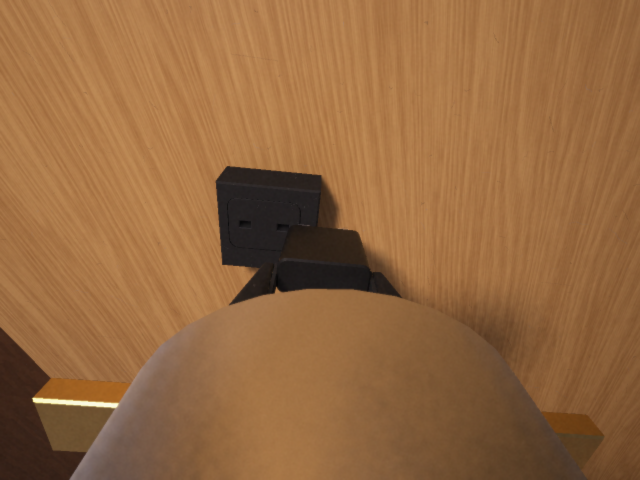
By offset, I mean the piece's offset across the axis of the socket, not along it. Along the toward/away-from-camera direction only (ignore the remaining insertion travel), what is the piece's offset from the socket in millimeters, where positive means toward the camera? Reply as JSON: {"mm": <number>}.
{"mm": 7.1}

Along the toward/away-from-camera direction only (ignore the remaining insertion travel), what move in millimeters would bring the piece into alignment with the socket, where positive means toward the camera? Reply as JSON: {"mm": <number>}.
{"mm": -7.1}

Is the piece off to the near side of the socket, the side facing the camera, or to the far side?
near

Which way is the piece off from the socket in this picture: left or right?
right

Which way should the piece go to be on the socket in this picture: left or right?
left

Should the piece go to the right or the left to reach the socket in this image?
The left

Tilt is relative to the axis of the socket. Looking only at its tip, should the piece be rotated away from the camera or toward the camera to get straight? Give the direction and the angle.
Toward the camera, 11.1°

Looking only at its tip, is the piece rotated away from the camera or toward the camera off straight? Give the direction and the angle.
Away from the camera, 11.1°

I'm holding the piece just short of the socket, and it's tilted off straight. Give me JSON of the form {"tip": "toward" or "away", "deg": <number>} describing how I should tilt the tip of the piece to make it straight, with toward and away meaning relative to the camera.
{"tip": "toward", "deg": 11.1}

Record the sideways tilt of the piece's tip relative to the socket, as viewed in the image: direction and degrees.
Right, 1.9°
